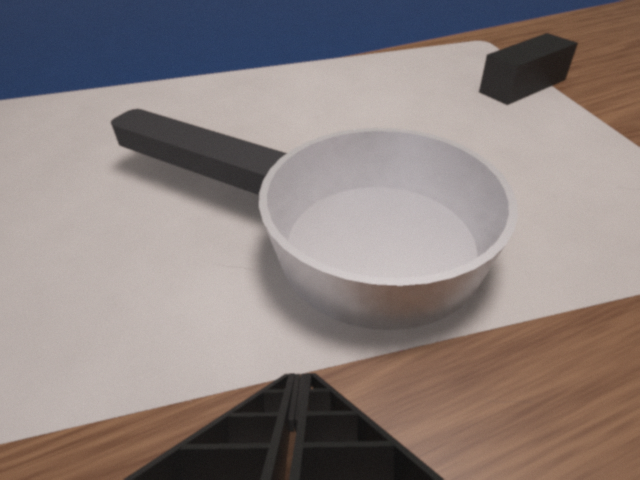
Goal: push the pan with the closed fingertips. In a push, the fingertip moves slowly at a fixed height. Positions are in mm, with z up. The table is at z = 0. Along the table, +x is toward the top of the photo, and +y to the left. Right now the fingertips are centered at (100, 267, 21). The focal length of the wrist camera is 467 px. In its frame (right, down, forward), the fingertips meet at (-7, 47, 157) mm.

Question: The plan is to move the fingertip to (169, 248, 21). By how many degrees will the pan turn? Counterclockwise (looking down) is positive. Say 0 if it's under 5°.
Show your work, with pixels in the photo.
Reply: The push goes from (300, 378) to (347, 239).
In the photo, it goes mostly up.
The center of mass is at (360, 221). Projected to the push's height, it's at (360, 208).
The push's line passes through the center of mass.
Pushing up, through the center of mass, slides it with almost no turn.
Answer: 0

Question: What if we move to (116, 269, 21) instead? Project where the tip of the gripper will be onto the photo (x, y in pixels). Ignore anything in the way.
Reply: (297, 339)

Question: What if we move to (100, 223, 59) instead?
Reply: (449, 304)

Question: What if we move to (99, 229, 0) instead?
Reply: (409, 412)

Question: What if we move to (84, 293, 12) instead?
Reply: (222, 439)

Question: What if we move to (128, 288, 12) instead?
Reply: (251, 328)

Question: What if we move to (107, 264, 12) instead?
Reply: (311, 376)
